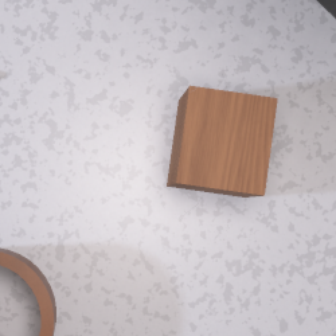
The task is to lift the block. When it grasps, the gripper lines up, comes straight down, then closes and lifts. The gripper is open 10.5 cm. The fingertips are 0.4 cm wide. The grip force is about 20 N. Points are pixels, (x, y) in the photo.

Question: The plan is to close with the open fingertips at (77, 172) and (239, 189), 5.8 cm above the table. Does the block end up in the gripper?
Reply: No
